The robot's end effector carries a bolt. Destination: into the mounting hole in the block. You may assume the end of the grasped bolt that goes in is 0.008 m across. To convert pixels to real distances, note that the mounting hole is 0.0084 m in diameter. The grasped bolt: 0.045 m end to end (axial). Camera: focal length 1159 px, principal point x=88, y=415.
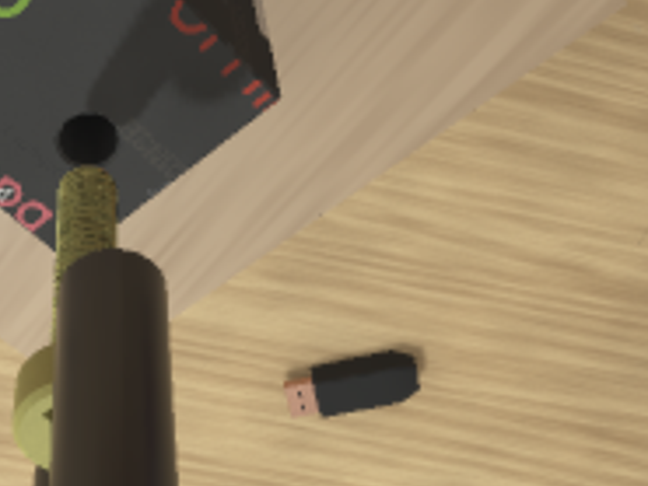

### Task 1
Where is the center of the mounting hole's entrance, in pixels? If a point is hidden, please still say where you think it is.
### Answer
x=88, y=141
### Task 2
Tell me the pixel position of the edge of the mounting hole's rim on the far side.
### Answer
x=88, y=167
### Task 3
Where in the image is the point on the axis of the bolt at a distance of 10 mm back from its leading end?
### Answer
x=87, y=235
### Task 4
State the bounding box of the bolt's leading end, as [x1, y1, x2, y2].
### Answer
[59, 165, 116, 213]
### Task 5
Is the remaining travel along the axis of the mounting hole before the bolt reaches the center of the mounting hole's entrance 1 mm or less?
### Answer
no
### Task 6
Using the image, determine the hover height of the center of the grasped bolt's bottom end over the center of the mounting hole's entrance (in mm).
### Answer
11.5 mm
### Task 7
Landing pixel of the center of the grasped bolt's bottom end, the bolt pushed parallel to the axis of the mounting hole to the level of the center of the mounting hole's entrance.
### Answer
x=88, y=141
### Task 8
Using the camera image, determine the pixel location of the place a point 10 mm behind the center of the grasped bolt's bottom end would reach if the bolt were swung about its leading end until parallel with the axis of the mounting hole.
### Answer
x=87, y=235
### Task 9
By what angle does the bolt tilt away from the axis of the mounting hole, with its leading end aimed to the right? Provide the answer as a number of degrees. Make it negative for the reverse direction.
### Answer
0.1
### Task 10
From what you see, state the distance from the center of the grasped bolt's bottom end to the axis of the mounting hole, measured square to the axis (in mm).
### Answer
0.0 mm
